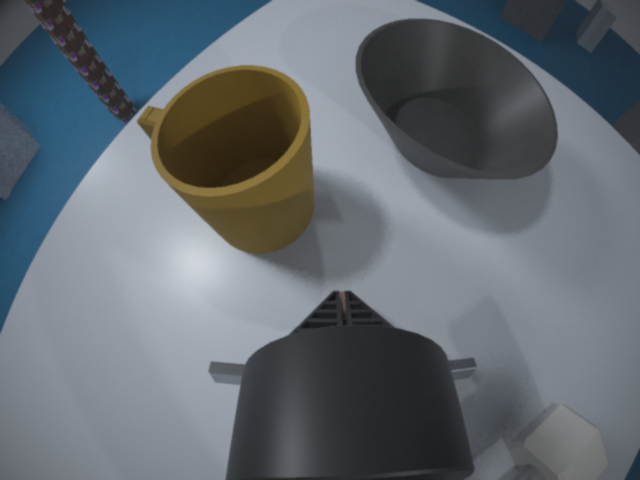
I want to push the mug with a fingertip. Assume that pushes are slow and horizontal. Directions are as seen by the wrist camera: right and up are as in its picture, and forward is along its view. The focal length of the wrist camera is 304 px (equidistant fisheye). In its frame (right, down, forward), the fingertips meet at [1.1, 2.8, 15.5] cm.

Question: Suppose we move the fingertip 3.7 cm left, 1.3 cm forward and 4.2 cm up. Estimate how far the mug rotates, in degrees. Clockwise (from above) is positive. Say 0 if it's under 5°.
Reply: 0

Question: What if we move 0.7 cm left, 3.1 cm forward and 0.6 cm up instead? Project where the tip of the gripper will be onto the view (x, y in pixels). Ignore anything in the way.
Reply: [326, 277]
